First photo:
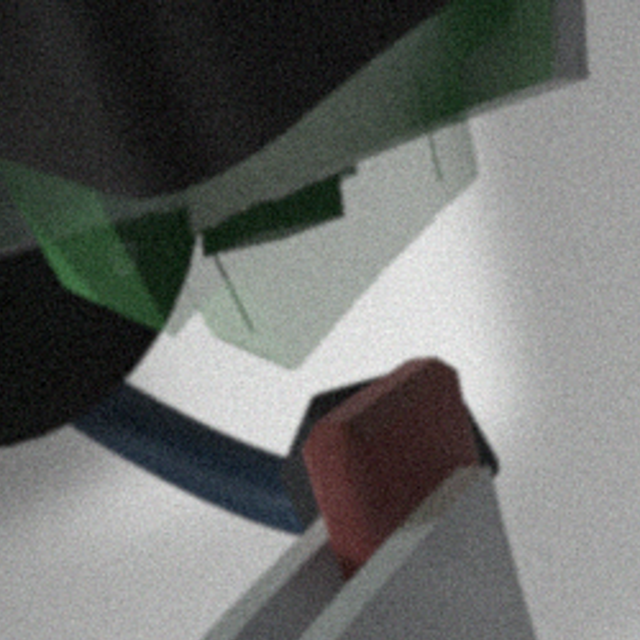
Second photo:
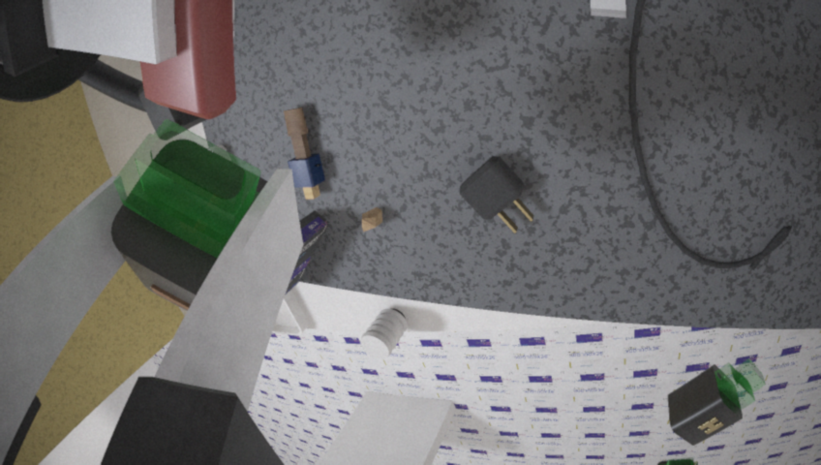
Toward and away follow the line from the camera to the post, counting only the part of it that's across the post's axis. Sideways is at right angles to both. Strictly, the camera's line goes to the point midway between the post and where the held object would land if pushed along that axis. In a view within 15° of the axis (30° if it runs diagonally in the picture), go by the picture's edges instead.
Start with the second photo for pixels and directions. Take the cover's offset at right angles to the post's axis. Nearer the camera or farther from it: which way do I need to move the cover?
Nearer the camera.
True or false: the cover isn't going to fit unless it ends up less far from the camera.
True
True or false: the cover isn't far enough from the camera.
False
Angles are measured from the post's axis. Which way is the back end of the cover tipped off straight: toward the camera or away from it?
The back end is tipped away from the camera.
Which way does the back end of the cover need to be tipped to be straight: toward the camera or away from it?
The back end needs to be tipped toward the camera.
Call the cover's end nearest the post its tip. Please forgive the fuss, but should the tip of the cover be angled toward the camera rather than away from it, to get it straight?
No
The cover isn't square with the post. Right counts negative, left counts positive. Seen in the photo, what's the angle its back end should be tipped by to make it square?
-6°
